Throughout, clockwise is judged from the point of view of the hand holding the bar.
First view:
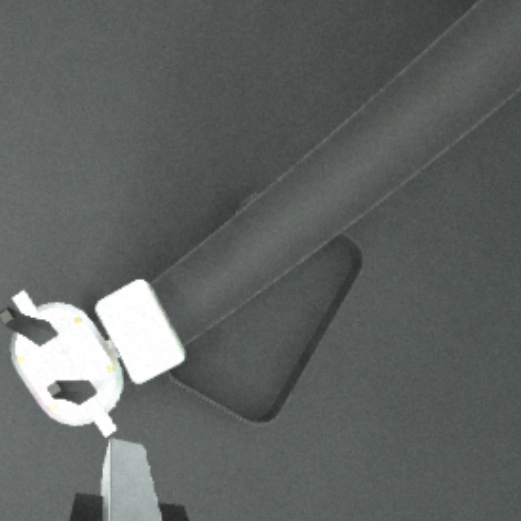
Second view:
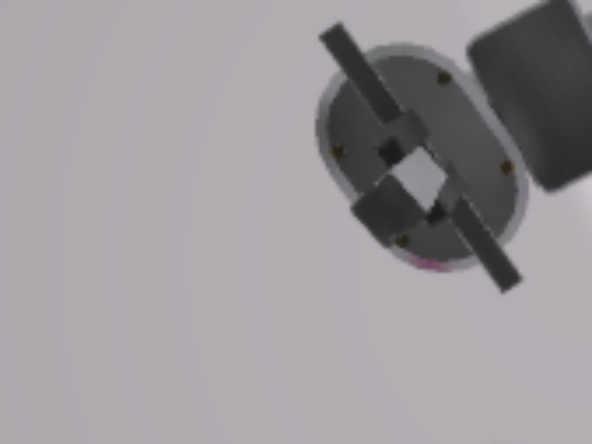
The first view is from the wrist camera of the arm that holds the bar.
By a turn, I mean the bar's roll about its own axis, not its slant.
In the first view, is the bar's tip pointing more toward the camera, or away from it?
away

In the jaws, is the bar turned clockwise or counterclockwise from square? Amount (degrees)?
clockwise, 6 degrees

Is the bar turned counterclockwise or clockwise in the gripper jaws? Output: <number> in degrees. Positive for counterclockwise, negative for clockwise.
-6
